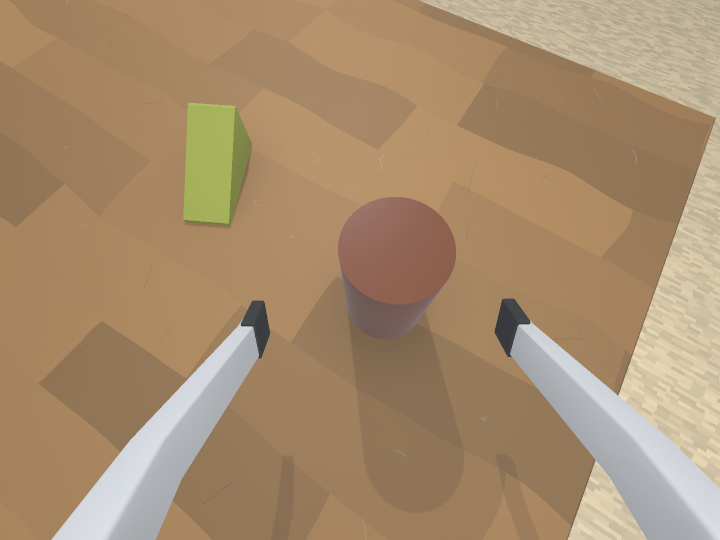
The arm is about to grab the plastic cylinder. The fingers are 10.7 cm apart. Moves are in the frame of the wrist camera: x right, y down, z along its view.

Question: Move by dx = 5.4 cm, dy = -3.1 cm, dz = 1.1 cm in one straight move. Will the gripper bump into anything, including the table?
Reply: Yes.

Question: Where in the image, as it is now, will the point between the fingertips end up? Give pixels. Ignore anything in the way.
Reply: (488, 251)

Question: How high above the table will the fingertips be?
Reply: 6.5 cm
